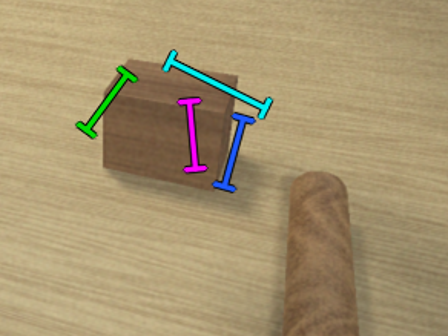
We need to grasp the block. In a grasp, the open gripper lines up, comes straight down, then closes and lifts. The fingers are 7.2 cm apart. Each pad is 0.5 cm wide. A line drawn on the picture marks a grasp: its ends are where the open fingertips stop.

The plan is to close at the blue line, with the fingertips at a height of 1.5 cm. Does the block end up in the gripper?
No.
